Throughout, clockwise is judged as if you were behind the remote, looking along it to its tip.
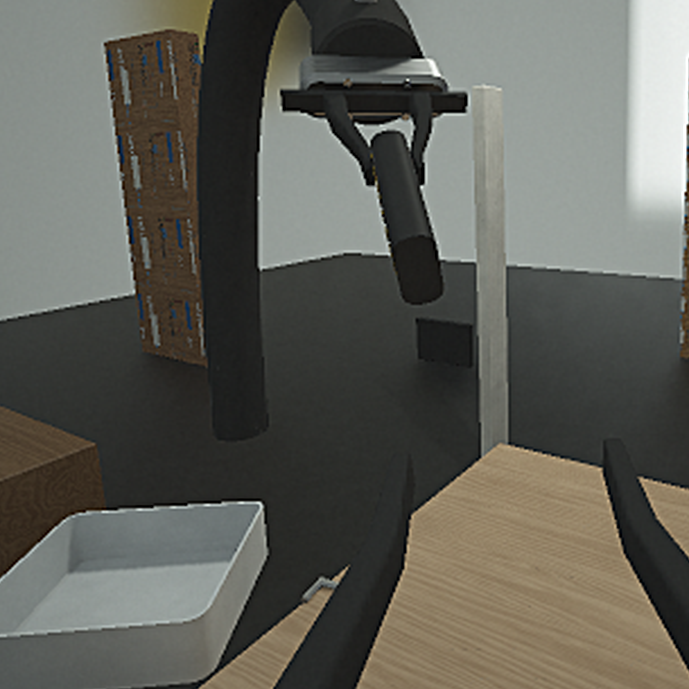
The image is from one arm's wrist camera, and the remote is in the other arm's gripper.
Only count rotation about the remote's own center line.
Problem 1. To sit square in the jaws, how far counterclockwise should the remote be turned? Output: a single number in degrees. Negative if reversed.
+11.2
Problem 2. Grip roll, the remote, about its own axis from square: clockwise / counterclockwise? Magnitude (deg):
Clockwise, 11.2°
